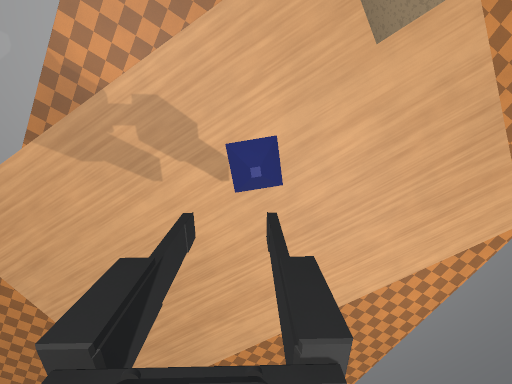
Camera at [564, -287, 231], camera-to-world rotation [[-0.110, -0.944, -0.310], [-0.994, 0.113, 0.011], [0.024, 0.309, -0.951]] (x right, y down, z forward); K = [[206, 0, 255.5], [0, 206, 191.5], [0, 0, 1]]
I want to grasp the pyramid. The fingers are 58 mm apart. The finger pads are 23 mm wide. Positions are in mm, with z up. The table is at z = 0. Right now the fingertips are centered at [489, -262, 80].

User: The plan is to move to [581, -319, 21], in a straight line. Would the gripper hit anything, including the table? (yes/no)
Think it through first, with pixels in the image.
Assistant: Path of the gripper's tip: [230, 224] to [282, 101]
Height above the table: 80 mm to 21 mm
Nothing is in the way.
Answer: no

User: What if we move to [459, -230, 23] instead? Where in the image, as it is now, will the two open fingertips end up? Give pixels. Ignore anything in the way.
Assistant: [185, 229] and [237, 228]

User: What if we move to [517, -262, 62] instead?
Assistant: [193, 185] and [261, 185]

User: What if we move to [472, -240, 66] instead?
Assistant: [178, 237] and [242, 236]

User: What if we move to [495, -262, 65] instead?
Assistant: [197, 211] and [264, 211]

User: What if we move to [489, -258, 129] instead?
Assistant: [167, 264] and [266, 263]

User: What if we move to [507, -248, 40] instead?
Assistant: [187, 191] and [247, 191]

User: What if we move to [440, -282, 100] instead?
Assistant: [226, 289] and [299, 288]

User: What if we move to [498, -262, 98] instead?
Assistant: [185, 225] and [267, 225]
